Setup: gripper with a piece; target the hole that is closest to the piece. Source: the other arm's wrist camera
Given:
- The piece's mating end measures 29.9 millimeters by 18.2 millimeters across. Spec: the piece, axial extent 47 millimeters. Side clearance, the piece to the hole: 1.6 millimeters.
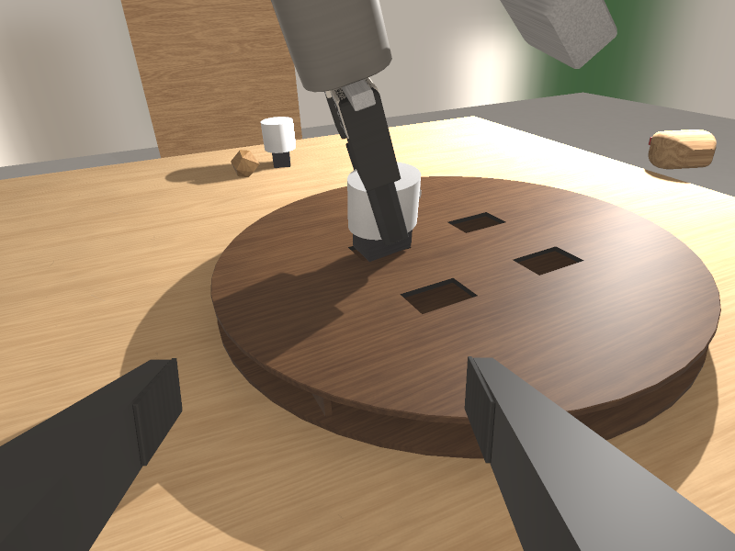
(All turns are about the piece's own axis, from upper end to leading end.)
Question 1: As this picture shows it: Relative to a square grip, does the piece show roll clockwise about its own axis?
No
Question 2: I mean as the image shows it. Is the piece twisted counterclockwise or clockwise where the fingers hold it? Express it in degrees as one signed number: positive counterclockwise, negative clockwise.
+19
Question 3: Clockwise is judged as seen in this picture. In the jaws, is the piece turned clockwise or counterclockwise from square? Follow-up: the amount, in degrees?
19° counterclockwise
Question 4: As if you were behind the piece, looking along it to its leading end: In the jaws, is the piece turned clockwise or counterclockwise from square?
Counterclockwise
